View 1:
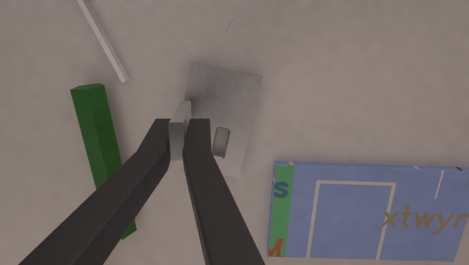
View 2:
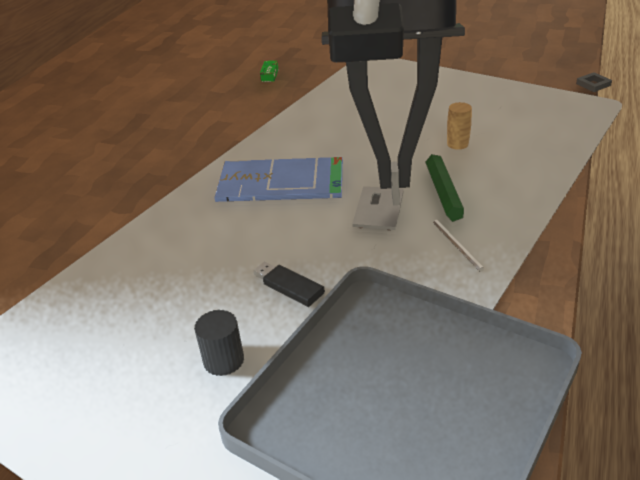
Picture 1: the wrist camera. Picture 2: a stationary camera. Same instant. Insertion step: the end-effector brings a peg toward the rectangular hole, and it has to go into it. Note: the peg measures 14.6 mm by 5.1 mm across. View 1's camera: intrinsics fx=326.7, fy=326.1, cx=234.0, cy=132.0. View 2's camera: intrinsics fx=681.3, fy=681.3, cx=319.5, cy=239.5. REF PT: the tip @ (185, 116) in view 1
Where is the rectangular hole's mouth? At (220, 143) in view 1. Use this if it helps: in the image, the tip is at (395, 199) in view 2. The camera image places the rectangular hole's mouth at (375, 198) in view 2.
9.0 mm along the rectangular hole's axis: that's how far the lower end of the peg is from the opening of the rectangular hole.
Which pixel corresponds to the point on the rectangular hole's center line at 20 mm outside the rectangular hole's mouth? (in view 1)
(218, 160)
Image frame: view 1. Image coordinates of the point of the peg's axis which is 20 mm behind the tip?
(180, 132)
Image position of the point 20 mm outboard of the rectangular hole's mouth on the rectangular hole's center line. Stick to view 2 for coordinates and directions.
(375, 177)
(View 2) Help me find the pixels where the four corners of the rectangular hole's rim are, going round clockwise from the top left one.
(373, 193), (380, 193), (377, 204), (370, 203)
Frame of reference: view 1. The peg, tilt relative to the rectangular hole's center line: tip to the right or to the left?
left
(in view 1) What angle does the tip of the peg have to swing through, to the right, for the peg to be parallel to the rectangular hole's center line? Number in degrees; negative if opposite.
2
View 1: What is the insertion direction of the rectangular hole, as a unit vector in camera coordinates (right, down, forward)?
[0.00, -0.34, 0.94]
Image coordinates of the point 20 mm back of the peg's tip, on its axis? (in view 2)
(394, 178)
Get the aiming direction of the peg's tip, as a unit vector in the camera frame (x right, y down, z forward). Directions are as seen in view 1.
[-0.04, -0.34, 0.94]
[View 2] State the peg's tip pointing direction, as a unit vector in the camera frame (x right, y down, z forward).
[0.10, 0.79, 0.61]
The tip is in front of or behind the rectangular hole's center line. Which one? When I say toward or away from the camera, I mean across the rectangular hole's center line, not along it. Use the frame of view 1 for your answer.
in front
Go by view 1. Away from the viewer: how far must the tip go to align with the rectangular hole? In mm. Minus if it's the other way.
12
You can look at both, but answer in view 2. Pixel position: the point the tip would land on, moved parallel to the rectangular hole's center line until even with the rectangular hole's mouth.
(395, 209)
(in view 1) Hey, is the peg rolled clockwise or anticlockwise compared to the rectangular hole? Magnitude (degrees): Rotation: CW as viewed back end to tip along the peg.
12 deg anticlockwise
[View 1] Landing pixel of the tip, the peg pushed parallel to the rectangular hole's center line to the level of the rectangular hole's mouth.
(188, 111)
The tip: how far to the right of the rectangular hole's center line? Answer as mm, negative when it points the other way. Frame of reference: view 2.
16
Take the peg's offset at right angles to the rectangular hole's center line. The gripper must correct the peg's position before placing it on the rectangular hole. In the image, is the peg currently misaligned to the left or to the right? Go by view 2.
To the right
